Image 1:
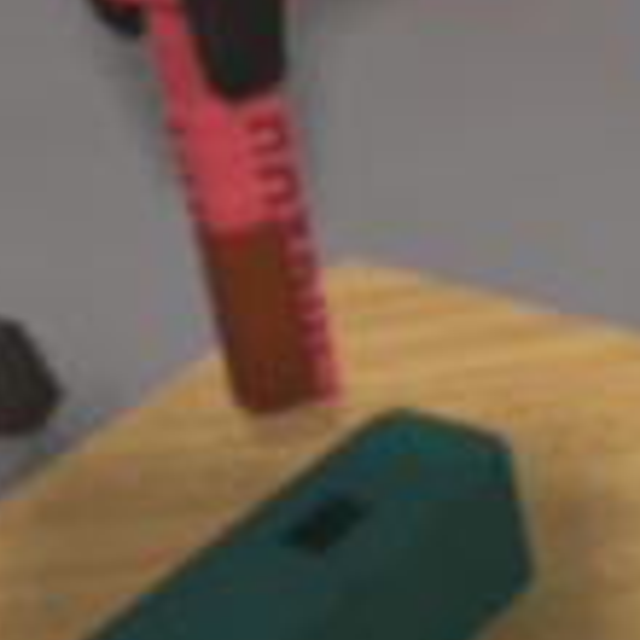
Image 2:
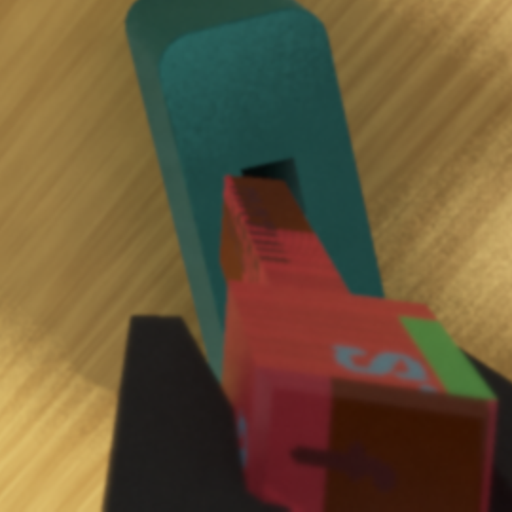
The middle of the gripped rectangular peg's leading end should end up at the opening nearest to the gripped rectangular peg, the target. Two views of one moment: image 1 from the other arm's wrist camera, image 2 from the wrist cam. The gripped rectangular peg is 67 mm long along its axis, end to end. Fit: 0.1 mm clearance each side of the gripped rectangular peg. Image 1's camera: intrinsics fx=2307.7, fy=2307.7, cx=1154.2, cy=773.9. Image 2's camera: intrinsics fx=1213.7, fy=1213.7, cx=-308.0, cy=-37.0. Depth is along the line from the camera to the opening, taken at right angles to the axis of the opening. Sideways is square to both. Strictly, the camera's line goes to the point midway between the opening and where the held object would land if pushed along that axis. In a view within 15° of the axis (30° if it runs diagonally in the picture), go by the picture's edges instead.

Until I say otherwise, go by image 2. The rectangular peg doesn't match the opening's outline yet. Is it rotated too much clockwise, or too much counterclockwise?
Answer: It's rotated too much clockwise.

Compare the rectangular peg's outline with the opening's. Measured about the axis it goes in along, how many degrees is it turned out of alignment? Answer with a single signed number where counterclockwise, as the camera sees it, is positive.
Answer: -17.1 degrees

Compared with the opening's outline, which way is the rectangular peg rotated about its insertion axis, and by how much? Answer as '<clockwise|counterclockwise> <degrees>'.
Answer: clockwise 17.1

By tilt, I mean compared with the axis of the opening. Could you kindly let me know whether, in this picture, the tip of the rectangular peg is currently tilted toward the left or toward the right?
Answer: The tip is tilted toward the right.

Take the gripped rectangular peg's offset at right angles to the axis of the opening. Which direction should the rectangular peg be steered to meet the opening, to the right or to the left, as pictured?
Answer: It should be steered to the right.

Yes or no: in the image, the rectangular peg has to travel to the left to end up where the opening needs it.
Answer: No

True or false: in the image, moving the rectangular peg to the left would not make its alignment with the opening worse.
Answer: False

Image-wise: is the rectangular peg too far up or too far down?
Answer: Too far up

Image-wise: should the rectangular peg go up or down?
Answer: Down

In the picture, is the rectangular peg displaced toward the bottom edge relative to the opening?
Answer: No

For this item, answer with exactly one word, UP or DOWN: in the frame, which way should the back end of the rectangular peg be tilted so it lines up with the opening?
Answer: DOWN

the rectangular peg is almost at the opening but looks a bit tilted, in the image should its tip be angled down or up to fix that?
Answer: its tip should be angled up.
